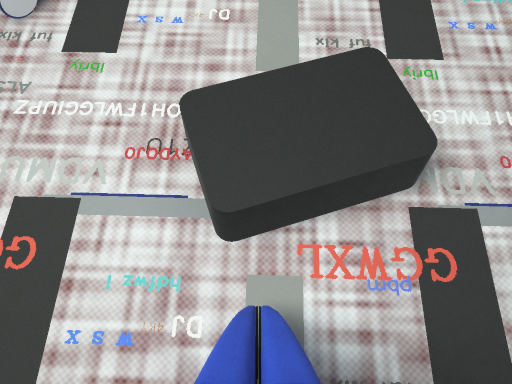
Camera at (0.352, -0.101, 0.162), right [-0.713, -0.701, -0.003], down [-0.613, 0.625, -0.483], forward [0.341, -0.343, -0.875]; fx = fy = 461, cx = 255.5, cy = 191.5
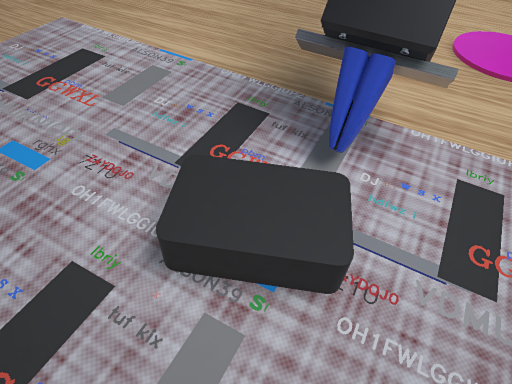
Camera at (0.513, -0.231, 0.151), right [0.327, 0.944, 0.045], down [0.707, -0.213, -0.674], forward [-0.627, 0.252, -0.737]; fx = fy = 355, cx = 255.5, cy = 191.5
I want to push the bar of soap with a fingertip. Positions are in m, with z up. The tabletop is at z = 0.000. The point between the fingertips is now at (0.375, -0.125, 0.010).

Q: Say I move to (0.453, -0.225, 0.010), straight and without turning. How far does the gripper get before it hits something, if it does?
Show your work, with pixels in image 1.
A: Path of the gripper's tip: (258, 329) to (289, 47)
Height above the table: 0.010 m to 0.010 m
After 0.033 m, a finger hits the bar of soap at (260, 214).
Answer: About 0.033 m
